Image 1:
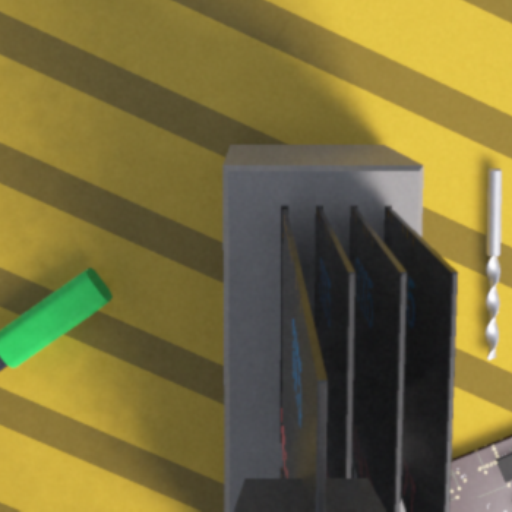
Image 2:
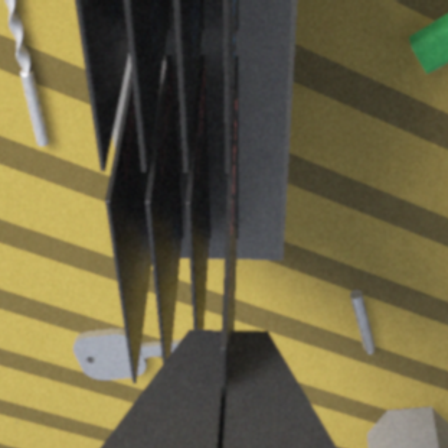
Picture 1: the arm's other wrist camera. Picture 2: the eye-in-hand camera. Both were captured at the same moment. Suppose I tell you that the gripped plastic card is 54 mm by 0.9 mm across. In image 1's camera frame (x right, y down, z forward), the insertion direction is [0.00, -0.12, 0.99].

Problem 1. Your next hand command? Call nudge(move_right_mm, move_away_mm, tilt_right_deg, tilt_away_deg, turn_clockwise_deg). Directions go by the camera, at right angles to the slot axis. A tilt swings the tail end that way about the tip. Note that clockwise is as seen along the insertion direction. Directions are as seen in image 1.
nudge(0.1, -0.1, 0, 0, 0)
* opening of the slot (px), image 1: (284, 326)
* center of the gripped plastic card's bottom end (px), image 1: (284, 329)
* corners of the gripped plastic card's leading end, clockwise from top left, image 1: (282, 215), (286, 215), (285, 439), (281, 439)
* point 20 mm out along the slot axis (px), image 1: (288, 363)
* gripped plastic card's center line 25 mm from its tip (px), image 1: (289, 378)
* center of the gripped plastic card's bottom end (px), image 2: (235, 160)
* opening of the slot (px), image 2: (235, 156)
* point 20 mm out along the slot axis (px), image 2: (233, 207)
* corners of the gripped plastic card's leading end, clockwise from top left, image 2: (233, 66), (237, 66), (237, 238), (233, 238)
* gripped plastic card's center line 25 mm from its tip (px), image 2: (233, 226)
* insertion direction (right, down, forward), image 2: [0.01, -0.75, 0.66]
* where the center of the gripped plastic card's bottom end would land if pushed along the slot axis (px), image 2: (235, 156)
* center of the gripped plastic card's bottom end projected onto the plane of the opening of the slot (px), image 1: (283, 326)
